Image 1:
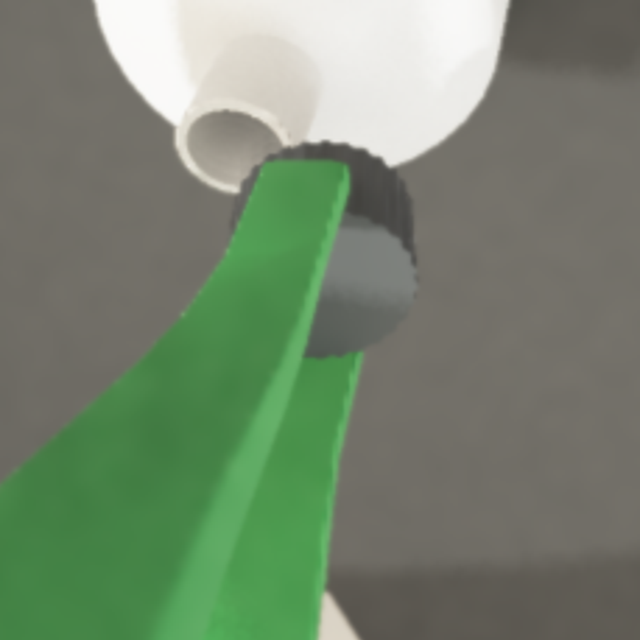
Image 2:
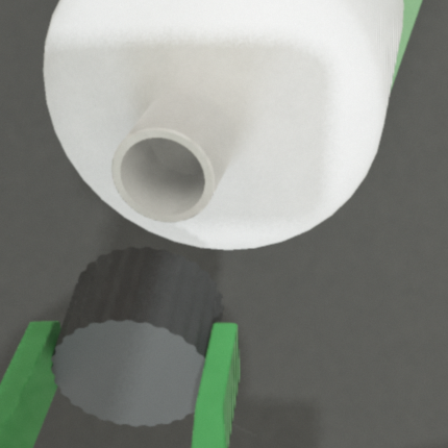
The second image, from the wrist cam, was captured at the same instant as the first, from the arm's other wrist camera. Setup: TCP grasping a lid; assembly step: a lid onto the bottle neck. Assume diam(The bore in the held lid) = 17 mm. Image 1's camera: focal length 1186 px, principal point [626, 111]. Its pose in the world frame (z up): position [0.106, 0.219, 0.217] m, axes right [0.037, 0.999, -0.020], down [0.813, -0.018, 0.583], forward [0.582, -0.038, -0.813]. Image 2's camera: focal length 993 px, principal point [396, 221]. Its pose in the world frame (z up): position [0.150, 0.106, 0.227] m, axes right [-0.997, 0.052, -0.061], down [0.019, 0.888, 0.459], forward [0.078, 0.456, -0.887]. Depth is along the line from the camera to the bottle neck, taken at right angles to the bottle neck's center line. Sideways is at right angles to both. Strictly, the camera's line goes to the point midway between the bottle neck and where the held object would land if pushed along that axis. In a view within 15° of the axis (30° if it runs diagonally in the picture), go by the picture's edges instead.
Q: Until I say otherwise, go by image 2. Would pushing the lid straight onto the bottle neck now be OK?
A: No. Tilt the lid's back end 10° left and 8° towards the camera, pivoting on its leading end. Move the lid 7 mm left and 12 mm towards the camera. Then guide it straight on.
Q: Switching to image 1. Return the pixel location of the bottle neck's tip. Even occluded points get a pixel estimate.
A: [235, 149]
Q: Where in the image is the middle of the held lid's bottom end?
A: [324, 213]
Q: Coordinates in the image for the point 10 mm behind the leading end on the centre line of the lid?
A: [322, 265]
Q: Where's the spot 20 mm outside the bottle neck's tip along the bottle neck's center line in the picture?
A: [184, 257]
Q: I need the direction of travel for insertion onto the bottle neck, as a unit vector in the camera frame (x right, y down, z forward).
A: [0.02, -0.58, 0.81]
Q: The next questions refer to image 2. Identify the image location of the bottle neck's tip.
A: [162, 177]
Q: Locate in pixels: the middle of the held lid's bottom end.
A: [150, 301]
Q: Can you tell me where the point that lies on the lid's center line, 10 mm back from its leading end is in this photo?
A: [137, 354]
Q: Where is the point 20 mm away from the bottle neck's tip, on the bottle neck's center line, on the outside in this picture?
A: [120, 242]
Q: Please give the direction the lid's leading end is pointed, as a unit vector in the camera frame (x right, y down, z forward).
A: [-0.02, -0.63, 0.77]
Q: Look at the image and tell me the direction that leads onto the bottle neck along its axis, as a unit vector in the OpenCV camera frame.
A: [0.06, -0.46, 0.89]
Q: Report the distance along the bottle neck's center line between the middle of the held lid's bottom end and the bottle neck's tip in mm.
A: 12 mm
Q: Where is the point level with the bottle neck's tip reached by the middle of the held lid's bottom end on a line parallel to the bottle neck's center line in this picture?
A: [172, 260]
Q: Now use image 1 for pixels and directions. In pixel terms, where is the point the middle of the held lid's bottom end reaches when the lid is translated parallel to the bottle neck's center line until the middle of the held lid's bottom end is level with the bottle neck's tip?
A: [345, 152]
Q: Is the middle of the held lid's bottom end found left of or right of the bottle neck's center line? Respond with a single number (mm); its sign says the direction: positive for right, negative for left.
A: 13
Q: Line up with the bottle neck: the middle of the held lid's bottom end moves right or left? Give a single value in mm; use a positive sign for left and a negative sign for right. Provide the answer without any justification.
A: 13
